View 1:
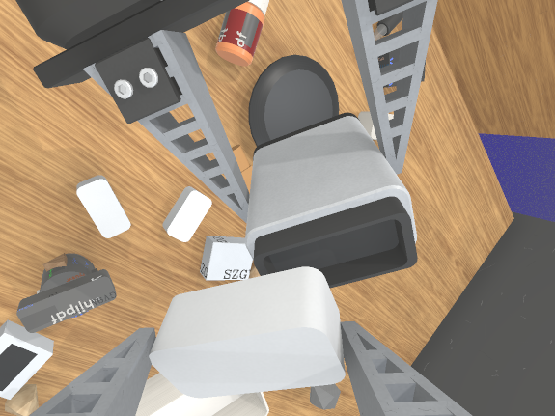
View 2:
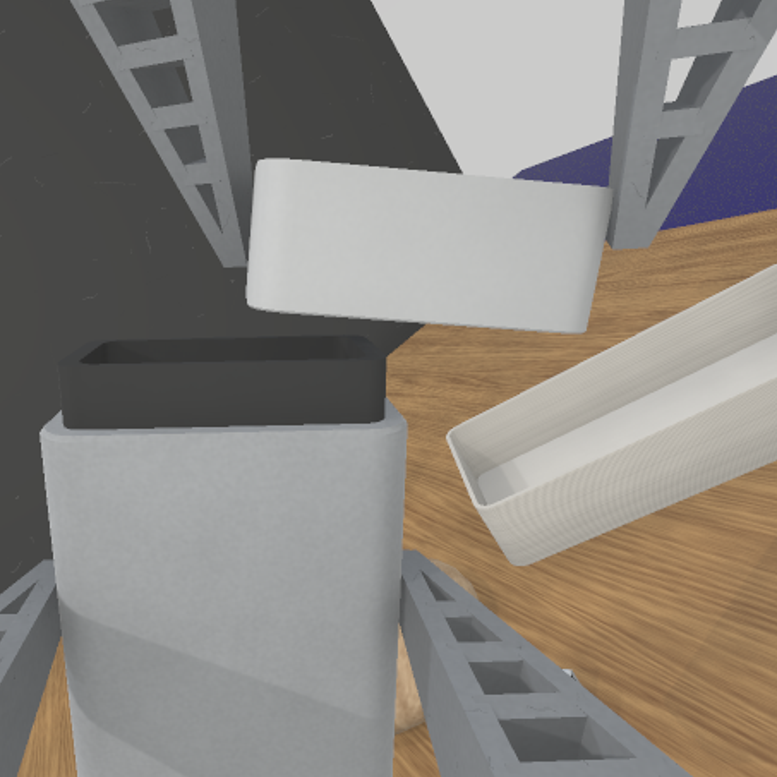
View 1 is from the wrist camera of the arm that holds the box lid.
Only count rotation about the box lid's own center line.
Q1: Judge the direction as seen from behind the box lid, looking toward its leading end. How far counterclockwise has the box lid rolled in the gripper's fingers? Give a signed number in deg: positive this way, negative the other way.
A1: 22
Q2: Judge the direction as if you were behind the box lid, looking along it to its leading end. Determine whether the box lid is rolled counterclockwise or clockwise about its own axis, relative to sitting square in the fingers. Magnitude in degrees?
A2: counterclockwise, 22°
